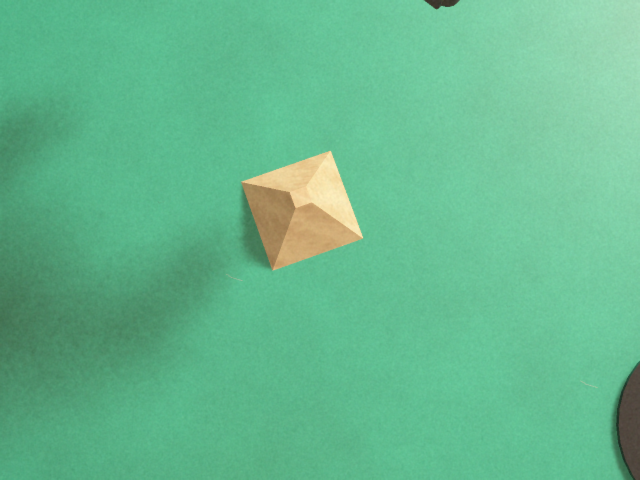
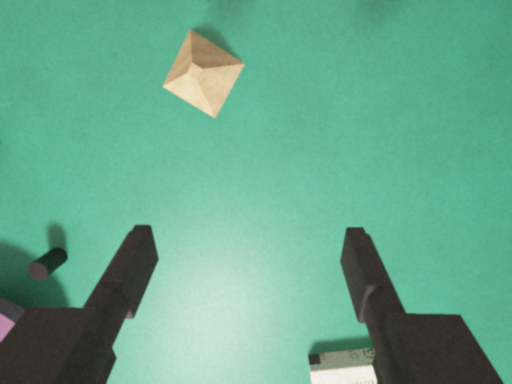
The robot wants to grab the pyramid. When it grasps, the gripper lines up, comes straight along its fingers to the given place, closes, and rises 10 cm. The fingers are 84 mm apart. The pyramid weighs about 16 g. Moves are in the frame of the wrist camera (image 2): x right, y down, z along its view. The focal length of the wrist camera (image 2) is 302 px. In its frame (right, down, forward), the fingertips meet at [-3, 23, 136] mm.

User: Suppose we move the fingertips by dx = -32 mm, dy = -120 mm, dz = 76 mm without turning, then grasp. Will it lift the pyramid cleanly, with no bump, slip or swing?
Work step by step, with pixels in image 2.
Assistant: Open fingertips: [145, 53] and [264, 53]
Their height above the table: 18 mm
Way in: clear.
The fingers overlap it by 14 mm from their tips.
They meet a corner or a slope.
That's too steep for friction to hold.
Answer: No

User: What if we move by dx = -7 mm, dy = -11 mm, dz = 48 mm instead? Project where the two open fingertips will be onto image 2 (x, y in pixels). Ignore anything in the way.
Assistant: [170, 211] and [308, 213]

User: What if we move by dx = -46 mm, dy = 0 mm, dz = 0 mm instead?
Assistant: [54, 242] and [239, 245]

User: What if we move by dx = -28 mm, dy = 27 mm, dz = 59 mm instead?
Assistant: [142, 268] and [272, 270]

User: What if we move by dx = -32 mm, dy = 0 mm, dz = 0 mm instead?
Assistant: [85, 242] and [271, 245]
